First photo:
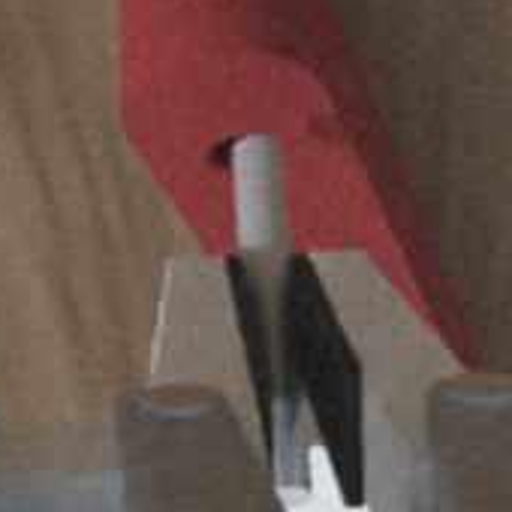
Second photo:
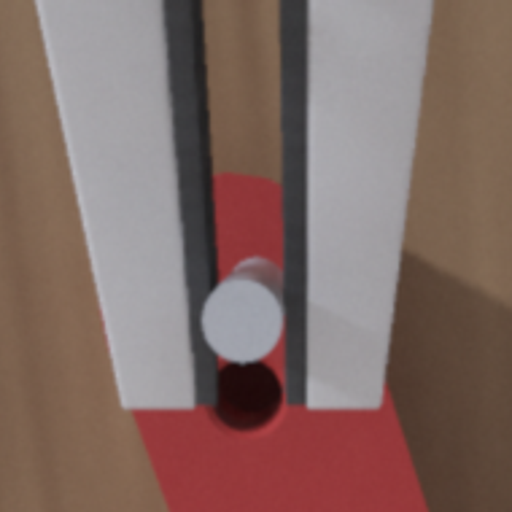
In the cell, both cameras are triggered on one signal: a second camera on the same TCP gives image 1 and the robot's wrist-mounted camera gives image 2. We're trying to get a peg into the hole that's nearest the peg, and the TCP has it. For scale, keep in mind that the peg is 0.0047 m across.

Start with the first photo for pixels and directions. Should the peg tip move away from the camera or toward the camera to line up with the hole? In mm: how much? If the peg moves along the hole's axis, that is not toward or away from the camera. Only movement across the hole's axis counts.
away, 8.7 mm
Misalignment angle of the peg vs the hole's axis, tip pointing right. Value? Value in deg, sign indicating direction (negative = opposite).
0.0
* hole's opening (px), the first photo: [239, 157]
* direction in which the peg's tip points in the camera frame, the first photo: [-0.03, -0.83, 0.55]
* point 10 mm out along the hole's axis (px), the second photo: [242, 410]
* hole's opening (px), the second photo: [246, 396]
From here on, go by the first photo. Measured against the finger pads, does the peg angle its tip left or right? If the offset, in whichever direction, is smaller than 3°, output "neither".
neither
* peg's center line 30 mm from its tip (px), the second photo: [245, 315]
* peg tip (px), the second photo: [257, 289]
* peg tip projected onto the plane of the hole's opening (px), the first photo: [253, 106]
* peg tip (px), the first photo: [257, 149]
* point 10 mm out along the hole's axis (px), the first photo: [246, 240]
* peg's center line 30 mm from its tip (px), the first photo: [281, 439]
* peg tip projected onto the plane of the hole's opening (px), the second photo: [259, 285]
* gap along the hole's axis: 5.2 mm
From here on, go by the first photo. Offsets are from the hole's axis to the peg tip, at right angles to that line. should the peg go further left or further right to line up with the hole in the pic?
further left
